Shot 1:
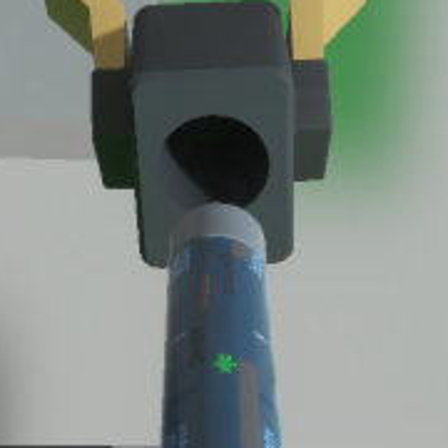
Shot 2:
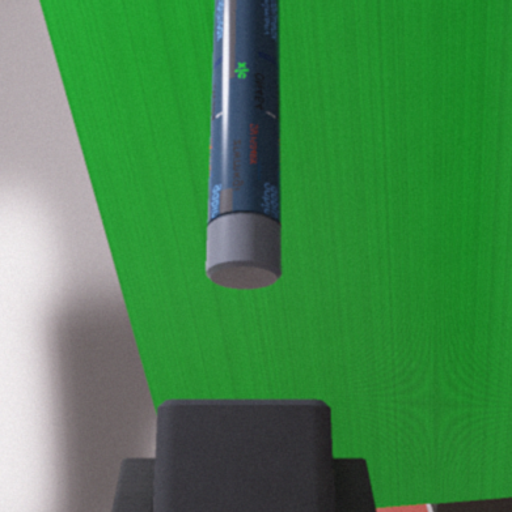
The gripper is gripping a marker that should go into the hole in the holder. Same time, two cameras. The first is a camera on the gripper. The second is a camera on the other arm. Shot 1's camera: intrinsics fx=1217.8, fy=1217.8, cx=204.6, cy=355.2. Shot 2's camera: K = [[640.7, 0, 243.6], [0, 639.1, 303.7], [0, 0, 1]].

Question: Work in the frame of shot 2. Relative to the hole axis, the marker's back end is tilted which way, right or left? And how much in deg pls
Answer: right, 1 degree
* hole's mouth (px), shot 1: (213, 167)
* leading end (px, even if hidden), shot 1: (216, 243)
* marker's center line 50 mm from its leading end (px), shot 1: (220, 425)
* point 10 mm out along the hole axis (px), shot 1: (214, 191)
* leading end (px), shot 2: (243, 278)
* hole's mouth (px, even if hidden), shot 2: (243, 413)
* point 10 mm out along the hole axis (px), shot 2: (243, 364)
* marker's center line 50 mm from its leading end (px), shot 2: (246, 80)
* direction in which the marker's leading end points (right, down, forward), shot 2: [-0.01, 0.95, -0.30]
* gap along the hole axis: 28.7 mm
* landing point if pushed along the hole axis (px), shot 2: (243, 413)
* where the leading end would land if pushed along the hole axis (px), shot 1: (213, 167)

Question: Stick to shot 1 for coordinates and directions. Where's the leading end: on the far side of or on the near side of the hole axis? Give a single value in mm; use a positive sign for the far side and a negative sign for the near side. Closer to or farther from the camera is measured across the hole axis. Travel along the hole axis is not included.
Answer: 0.0
